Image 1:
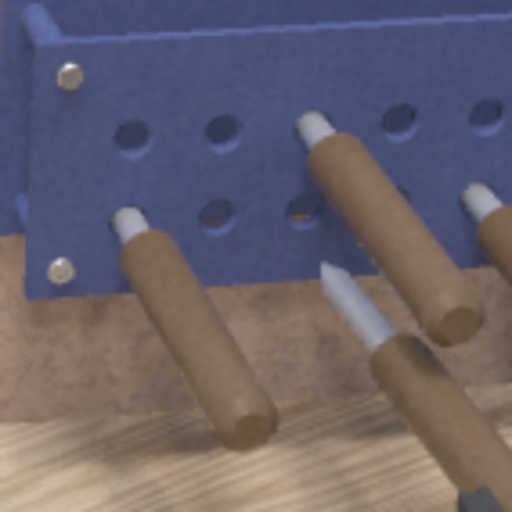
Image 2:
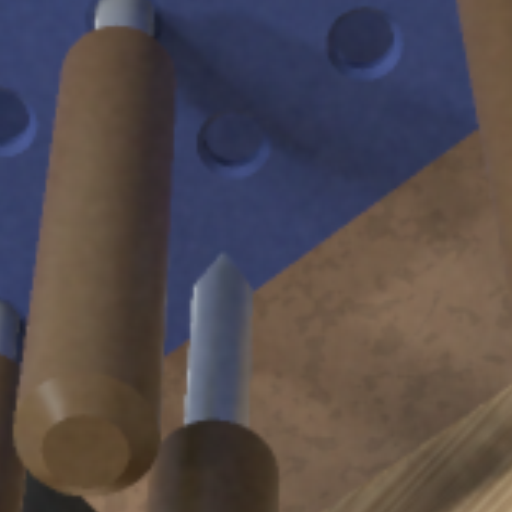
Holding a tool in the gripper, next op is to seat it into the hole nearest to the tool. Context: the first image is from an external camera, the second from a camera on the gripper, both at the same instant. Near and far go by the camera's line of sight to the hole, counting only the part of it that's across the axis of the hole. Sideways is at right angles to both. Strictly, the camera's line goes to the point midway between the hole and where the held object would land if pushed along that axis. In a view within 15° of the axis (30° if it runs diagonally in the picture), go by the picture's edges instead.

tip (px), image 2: (224,256)
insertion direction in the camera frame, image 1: [-0.21, -0.48, 0.85]
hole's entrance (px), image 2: (233,144)
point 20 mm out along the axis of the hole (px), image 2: (233,247)
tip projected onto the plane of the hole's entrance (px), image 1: (291,220)

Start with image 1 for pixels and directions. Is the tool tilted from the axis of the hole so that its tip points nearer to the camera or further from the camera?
further

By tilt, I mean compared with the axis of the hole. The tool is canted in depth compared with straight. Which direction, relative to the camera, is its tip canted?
Away from the camera
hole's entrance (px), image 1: (305,211)
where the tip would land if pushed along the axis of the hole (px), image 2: (225,170)
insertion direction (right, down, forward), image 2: [-0.02, -0.65, 0.76]
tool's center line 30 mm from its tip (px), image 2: (216,427)
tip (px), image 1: (322,264)
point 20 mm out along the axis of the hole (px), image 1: (342,263)
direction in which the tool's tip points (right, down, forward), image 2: [0.00, -0.62, 0.78]
